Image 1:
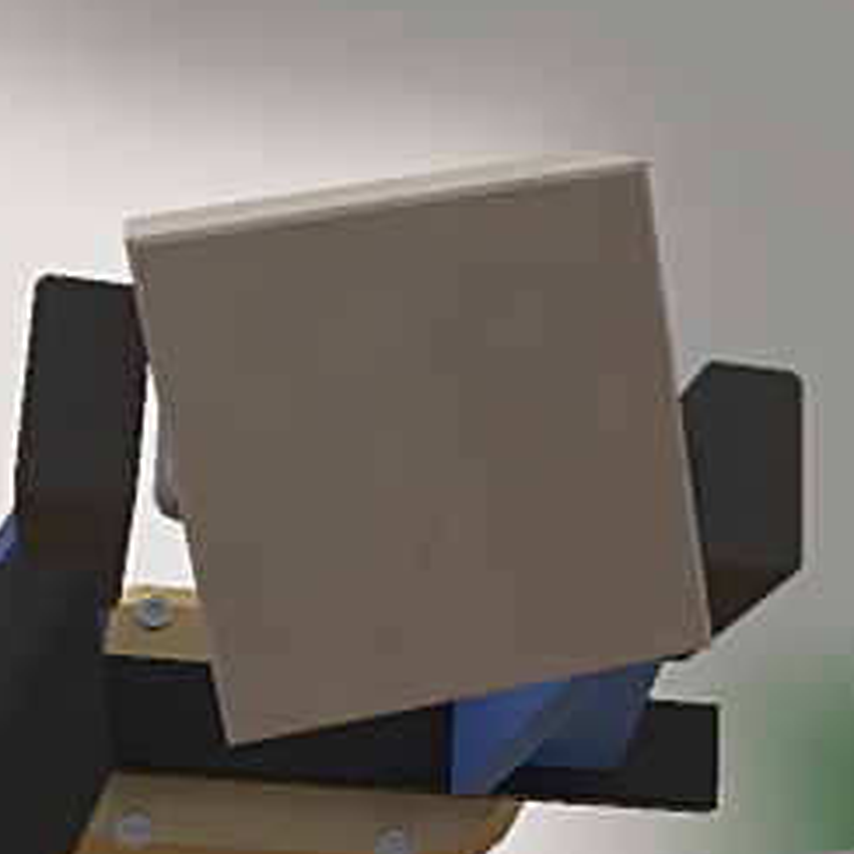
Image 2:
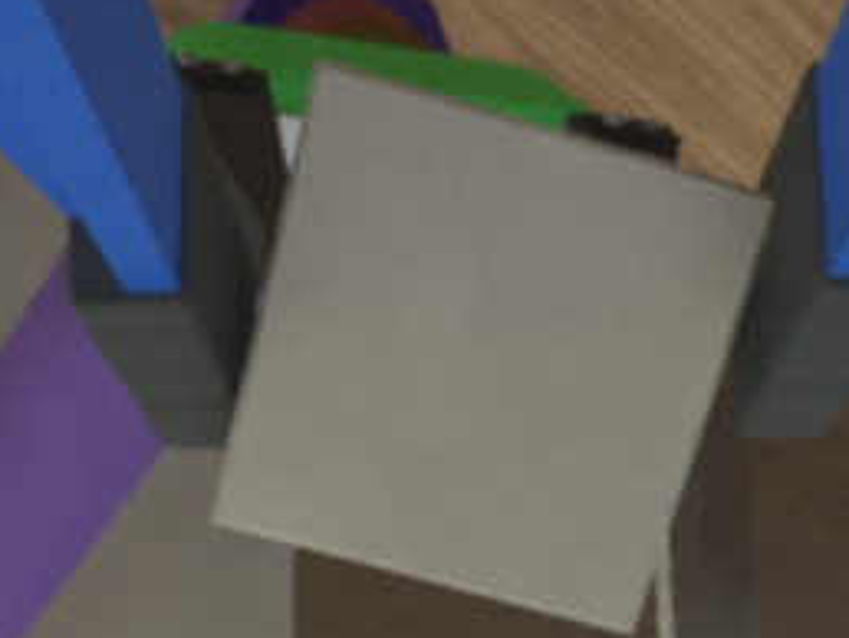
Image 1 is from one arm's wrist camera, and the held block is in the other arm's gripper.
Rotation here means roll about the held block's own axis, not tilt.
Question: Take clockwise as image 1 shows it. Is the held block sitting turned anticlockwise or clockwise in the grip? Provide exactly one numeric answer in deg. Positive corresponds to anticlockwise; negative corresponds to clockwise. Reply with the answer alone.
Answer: 17
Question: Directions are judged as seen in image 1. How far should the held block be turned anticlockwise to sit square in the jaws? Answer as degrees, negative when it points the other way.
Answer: -17
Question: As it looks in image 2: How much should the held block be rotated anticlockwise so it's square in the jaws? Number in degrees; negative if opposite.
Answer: 17
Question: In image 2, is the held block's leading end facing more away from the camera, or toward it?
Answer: away
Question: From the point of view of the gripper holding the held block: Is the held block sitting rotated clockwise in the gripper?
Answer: yes
